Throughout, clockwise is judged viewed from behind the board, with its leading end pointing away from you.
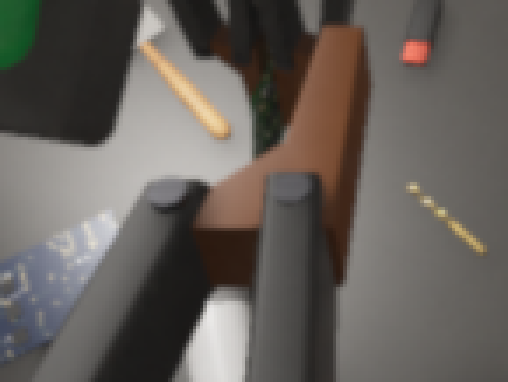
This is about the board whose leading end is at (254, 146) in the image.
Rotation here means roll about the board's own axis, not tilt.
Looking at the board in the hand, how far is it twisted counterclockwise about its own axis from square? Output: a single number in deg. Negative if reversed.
7
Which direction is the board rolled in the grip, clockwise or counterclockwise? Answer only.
Counterclockwise
